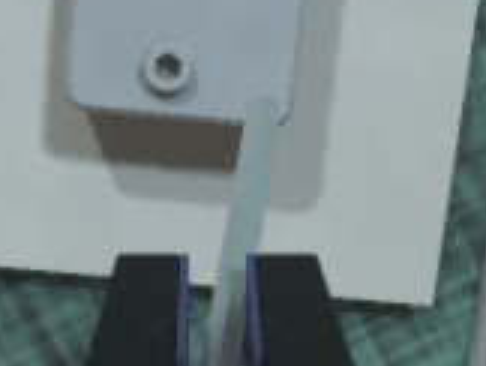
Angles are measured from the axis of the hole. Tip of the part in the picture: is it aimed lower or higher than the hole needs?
higher
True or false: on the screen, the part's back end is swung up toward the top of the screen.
False
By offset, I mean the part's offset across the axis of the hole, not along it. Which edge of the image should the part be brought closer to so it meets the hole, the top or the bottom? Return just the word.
top
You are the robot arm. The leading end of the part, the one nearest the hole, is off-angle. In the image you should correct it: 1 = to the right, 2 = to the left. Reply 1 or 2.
2
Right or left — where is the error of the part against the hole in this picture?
Right
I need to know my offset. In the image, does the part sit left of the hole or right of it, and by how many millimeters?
Right of it, 14.0 mm
